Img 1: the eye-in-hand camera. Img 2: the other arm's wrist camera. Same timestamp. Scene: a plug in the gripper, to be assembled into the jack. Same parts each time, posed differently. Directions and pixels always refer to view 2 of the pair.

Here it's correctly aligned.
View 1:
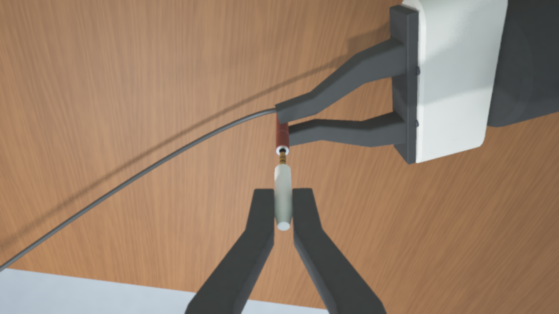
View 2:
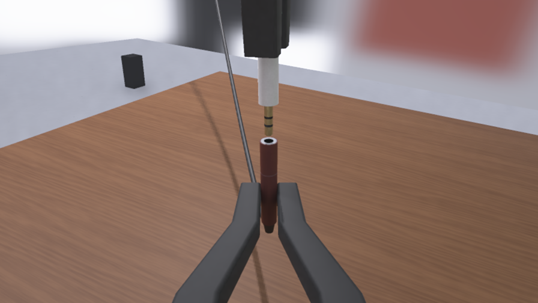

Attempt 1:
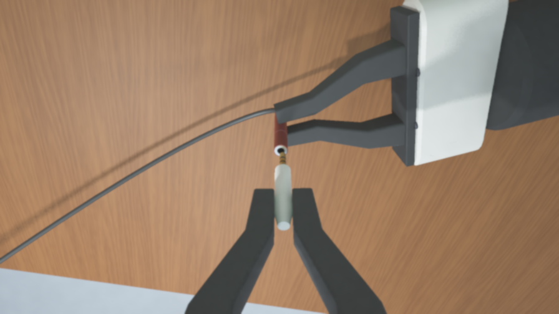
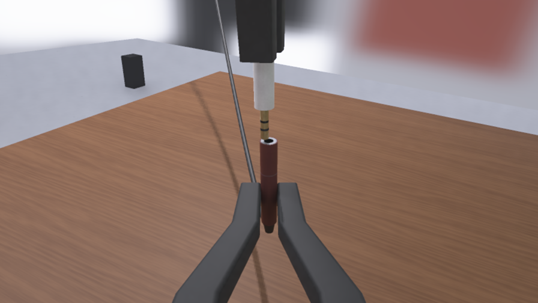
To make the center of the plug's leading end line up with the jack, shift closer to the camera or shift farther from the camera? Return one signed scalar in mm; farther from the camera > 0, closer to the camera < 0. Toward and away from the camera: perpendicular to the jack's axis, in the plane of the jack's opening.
0.6
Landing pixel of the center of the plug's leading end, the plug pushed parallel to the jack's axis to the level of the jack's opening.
(264, 141)
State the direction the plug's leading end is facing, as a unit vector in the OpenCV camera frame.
[0.00, 0.88, 0.48]

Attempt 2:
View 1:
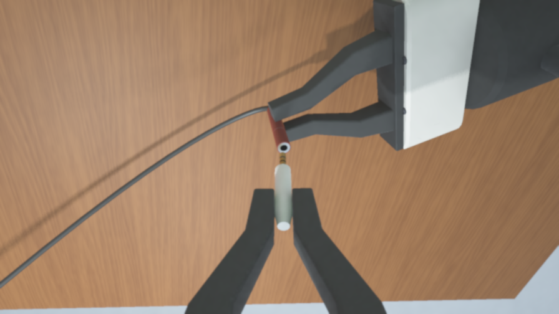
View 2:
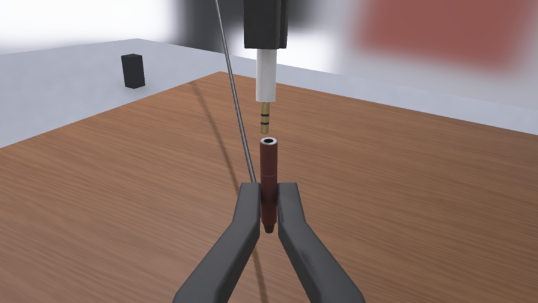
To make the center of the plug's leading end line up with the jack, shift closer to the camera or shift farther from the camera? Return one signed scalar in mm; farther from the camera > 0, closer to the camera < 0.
-1.6
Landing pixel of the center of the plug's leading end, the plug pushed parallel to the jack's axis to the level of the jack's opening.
(264, 139)
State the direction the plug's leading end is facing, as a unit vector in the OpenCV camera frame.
[-0.03, 0.94, 0.34]

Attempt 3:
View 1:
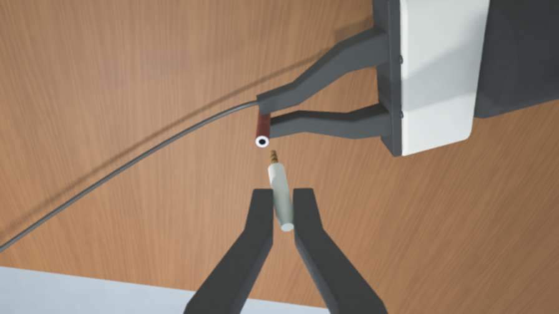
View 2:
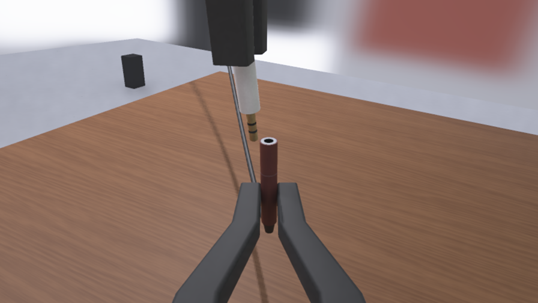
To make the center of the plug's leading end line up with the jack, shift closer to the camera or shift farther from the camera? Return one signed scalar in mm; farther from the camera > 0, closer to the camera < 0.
4.2
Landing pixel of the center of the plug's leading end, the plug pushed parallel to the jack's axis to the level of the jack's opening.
(254, 145)
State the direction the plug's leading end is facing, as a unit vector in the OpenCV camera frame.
[0.08, 0.81, 0.58]
